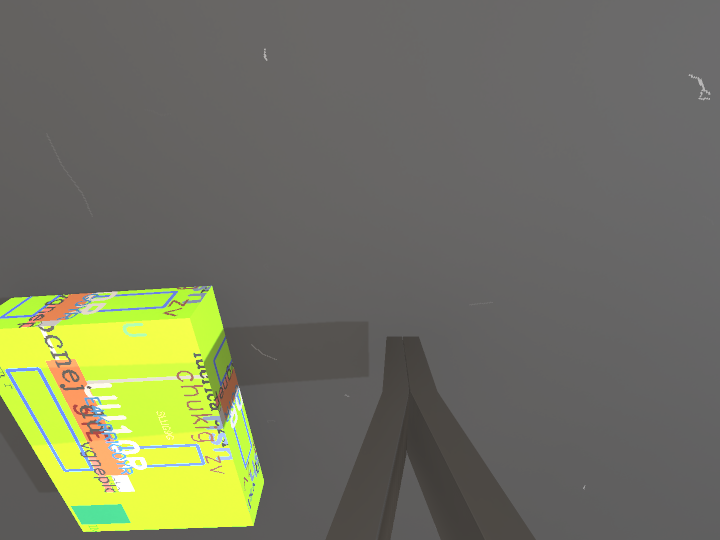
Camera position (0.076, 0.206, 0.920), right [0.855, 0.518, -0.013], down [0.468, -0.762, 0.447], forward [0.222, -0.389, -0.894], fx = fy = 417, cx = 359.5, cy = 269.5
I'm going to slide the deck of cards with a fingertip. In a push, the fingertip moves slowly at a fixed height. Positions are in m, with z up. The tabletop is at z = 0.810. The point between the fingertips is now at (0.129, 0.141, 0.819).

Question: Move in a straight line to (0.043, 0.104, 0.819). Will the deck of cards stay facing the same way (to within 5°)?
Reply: No

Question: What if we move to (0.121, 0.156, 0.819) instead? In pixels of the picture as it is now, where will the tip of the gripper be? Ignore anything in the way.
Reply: (409, 320)

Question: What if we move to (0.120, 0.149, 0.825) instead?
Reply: (392, 347)

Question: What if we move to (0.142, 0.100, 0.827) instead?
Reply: (368, 481)

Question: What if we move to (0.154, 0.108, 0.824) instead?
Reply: (411, 471)
